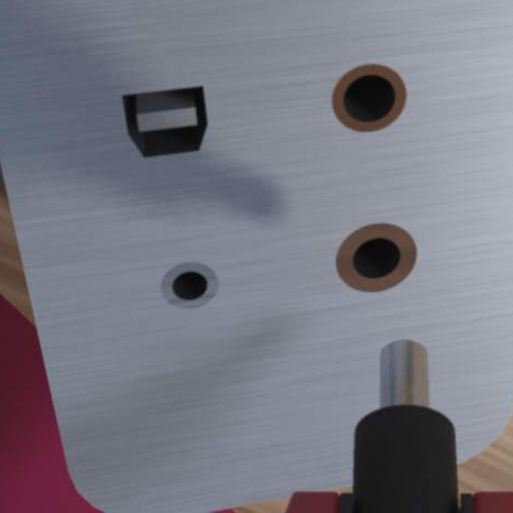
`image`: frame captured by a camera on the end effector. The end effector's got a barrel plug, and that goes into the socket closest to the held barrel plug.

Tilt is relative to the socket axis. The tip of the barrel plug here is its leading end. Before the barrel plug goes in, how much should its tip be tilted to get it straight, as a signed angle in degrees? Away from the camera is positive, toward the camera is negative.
+10.2°

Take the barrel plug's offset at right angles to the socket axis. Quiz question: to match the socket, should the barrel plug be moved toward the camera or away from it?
Toward it

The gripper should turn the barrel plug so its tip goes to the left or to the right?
So the tip goes to the left.
